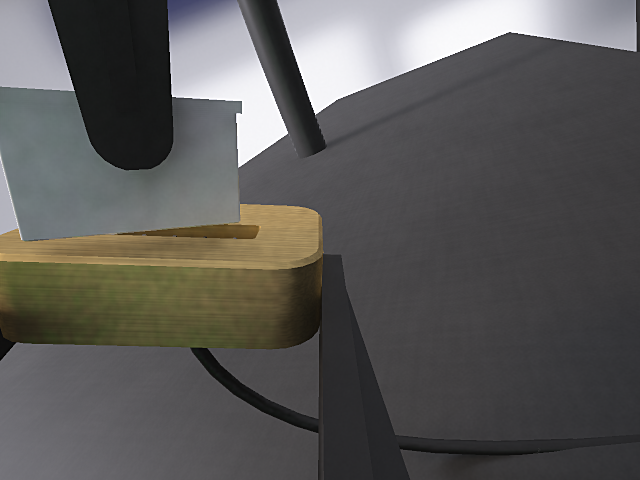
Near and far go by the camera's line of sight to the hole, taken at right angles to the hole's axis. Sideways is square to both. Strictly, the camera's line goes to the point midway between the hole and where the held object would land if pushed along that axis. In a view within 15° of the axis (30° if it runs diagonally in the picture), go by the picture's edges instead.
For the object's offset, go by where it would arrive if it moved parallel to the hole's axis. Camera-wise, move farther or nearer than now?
Farther
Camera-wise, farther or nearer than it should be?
Nearer
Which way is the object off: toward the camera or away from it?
Toward the camera, 5 mm.
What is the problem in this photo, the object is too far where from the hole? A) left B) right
A
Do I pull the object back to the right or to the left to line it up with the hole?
right
